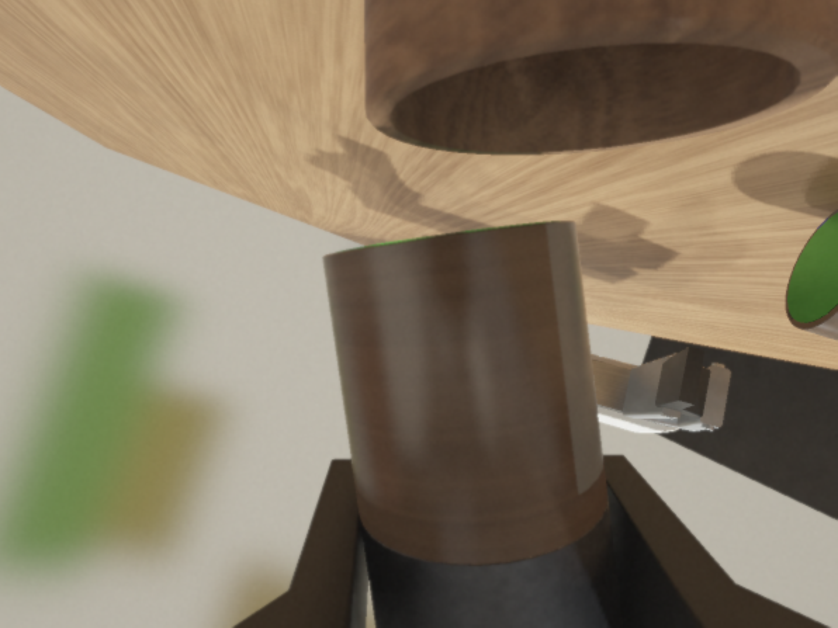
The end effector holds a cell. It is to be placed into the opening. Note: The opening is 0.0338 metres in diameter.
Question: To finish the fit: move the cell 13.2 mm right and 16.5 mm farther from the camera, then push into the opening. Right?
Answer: Not yet. That move goes the wrong way. Tilt the cell's back end 8° left, pivoting on its tip. Move the cell 13.2 mm right and 16.5 mm closer to the camera. Then slide it straight in.
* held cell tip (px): (444, 238)
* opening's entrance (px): (568, 117)
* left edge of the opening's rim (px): (393, 126)
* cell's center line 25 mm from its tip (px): (468, 420)
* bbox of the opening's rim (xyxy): [391, 43, 800, 152]
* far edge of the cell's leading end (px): (454, 240)
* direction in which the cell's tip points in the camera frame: [-0.14, -0.99, -0.05]
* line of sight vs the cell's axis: 88°
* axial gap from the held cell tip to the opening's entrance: 10.9 mm
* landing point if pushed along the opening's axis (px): (445, 155)
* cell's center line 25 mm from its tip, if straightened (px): (443, 420)
